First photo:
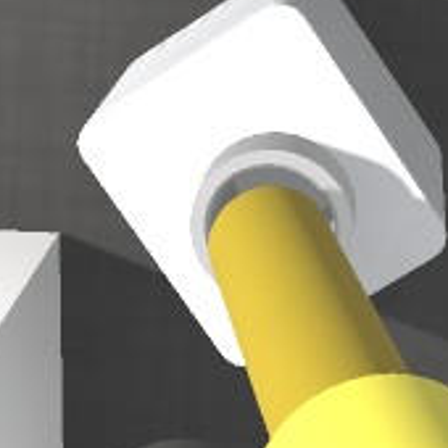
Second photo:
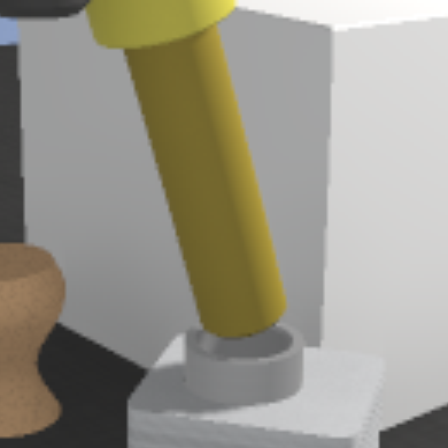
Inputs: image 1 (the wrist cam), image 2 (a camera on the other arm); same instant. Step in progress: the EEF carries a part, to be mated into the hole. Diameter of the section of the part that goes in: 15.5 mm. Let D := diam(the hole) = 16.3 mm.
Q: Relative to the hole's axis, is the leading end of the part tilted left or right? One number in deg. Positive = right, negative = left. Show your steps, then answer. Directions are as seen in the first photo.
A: Leading end at (267, 239)
30 mm back along its center line: (317, 353)
If it were straight, that would be at (241, 338)
The difference has a component of 77.8 px right
At about 9.3 px/mm, that's 77.8 / 9.3 = 8.4 mm
Its tail end leans asin(8.4 / 30) = 16° that way, so its leading end points left
=> -16
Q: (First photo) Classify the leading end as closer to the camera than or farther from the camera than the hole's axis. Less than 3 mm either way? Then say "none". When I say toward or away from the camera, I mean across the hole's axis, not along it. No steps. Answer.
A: none
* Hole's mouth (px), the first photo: (271, 228)
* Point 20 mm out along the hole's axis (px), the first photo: (255, 288)
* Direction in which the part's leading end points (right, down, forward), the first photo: [-0.20, -0.27, 0.94]
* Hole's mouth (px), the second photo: (244, 338)
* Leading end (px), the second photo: (245, 317)
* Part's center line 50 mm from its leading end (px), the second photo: (174, 51)
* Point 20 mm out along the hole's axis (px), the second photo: (246, 230)
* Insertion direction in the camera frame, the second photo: [0.02, 0.91, 0.41]
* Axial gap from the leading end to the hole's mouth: 3.9 mm
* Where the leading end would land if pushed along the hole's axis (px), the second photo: (244, 338)
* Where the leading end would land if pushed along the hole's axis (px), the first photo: (270, 228)
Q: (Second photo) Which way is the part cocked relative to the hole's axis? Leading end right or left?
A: Right
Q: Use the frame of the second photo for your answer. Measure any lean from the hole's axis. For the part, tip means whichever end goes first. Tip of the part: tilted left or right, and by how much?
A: Right by 14°
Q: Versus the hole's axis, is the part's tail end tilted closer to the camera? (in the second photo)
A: Yes
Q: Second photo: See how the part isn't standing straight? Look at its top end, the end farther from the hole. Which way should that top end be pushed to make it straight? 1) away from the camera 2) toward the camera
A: 1
